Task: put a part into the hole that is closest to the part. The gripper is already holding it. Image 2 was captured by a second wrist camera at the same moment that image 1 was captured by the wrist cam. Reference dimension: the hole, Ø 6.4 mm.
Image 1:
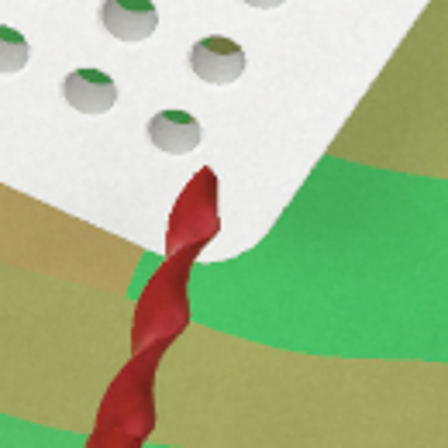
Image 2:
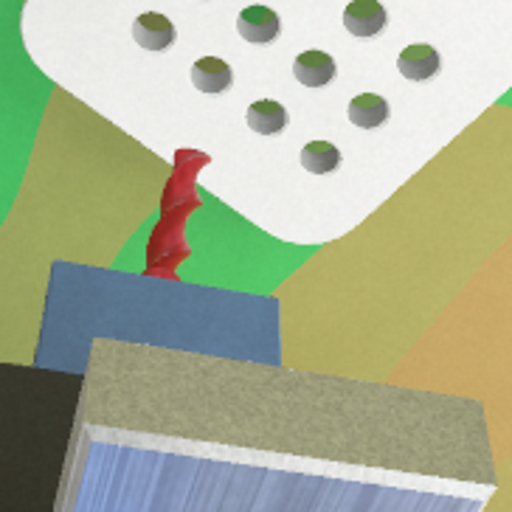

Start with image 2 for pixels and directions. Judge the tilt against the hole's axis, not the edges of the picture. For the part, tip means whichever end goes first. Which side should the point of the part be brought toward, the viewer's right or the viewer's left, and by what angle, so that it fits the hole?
The viewer's left, 3°

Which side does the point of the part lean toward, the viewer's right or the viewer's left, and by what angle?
The viewer's right, 3°
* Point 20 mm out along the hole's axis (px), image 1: (199, 168)

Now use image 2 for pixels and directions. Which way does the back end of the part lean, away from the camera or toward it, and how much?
Toward the camera, 8 degrees.

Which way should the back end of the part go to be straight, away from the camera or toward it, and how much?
Away from the camera, 8 degrees.
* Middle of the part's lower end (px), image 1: (207, 186)
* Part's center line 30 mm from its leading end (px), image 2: (166, 260)
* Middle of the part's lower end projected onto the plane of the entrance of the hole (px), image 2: (202, 81)
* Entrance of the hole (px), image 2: (210, 76)
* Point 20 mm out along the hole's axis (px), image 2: (201, 145)
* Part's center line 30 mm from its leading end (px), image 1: (134, 395)

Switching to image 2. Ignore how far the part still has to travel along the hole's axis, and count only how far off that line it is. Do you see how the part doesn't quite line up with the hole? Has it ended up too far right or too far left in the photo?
It's ended up too far left.

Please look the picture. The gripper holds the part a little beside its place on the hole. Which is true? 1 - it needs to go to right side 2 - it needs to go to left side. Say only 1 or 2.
1
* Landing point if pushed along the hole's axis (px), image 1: (226, 71)

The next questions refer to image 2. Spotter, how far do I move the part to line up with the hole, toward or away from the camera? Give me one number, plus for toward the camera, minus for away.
+0.9 mm

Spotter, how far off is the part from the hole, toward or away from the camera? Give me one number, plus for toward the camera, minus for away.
-0.9 mm
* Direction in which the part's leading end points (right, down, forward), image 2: [0.06, -0.47, 0.88]
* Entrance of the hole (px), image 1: (217, 63)
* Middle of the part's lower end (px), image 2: (193, 156)
